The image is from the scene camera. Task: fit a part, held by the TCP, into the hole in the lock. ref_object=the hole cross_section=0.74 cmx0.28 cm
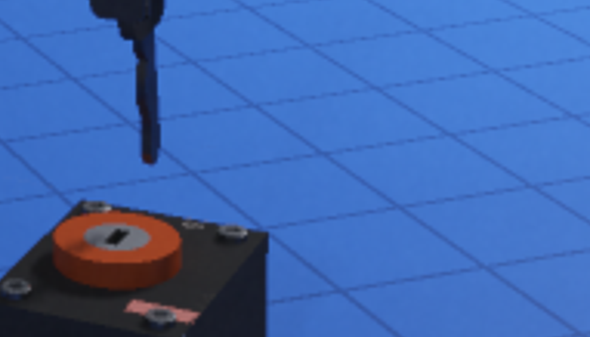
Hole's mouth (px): (116, 237)
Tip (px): (150, 162)
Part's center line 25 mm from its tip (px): (143, 44)
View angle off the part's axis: 66.4°
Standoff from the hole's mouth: 1.18 cm
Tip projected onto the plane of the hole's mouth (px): (150, 218)

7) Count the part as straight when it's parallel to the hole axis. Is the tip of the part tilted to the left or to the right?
The tip is tilted to the right.

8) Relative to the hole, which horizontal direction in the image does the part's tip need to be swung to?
Left

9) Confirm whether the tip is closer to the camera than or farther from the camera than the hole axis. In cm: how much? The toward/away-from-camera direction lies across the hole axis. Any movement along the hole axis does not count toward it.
Farther, 0.99 cm

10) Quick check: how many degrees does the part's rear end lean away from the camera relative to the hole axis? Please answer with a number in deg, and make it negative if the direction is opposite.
-1.5

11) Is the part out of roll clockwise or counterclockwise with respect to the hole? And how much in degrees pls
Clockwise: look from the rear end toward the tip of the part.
Can't tell exactly from this view: probably between 8.0° clockwise and 34.0° counterclockwise. A closer look or another angle would help.
